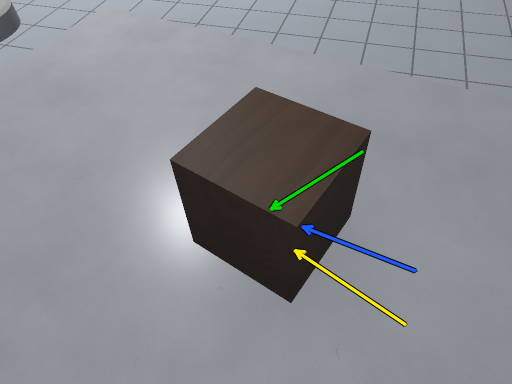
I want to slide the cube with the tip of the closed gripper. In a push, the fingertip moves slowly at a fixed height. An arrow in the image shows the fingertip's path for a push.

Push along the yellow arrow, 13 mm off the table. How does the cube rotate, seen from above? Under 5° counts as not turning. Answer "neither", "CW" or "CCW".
CW
